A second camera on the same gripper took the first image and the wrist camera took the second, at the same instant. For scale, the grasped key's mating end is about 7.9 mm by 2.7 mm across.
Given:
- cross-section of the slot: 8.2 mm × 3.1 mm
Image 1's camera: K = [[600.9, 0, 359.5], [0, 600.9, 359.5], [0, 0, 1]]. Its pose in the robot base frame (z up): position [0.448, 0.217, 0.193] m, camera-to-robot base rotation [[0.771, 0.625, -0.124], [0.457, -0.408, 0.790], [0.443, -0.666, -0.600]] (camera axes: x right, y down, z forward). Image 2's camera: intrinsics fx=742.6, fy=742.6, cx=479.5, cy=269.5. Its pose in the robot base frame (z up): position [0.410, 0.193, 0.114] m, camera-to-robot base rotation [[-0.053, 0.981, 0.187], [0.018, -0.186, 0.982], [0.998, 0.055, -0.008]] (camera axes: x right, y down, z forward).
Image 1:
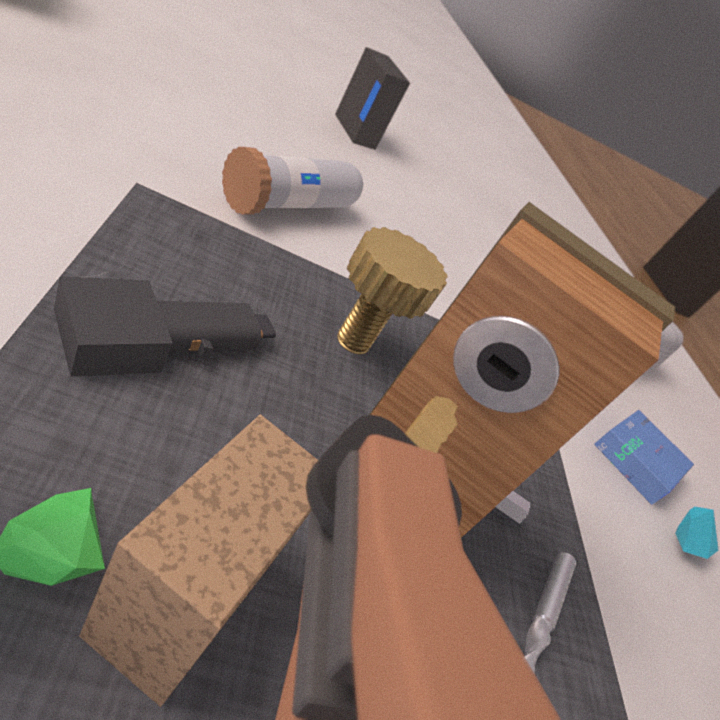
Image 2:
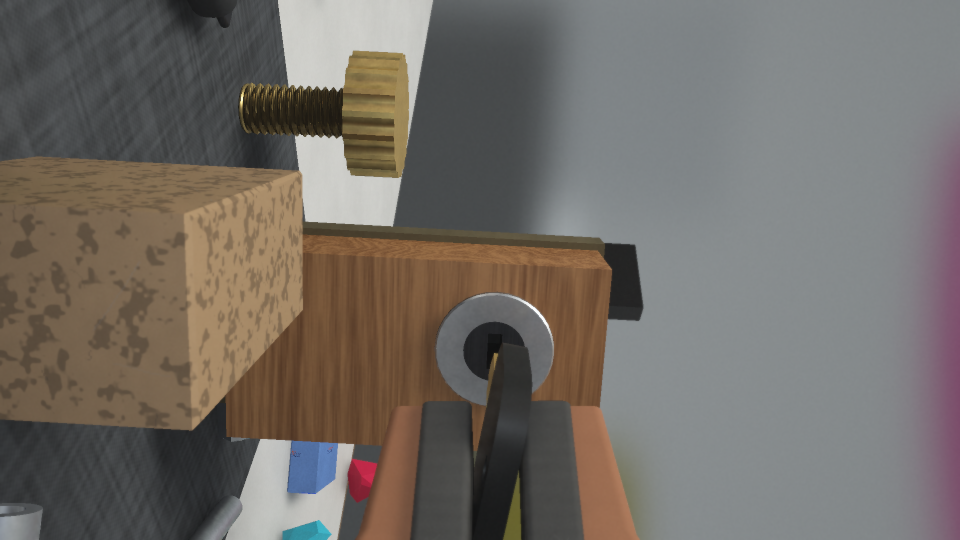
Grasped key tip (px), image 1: (449, 405)
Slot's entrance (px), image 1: (503, 367)
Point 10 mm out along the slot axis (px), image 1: (492, 385)
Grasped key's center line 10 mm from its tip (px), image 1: (433, 429)
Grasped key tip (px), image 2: (497, 369)
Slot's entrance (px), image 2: (494, 351)
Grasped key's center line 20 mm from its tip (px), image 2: (497, 411)
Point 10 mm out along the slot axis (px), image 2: (494, 366)
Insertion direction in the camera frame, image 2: [0.02, -0.20, 0.98]
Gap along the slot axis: 28.0 mm
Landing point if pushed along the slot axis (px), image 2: (496, 326)
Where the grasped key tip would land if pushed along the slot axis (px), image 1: (485, 352)
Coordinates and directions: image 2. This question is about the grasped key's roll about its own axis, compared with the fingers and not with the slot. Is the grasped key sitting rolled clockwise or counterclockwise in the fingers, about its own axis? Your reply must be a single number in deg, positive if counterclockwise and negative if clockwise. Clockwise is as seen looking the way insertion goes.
-11.7
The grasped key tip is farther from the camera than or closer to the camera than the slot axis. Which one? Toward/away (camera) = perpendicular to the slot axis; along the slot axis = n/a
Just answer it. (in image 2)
Closer
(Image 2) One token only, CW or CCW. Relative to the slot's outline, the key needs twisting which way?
CCW
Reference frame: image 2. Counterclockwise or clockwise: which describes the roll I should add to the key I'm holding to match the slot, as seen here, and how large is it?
Counterclockwise, 8.1°.
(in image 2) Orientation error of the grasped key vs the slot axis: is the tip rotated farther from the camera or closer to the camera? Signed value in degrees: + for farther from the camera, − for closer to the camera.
0.0
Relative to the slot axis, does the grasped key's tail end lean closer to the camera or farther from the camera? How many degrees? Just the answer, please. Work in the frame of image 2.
0.0°
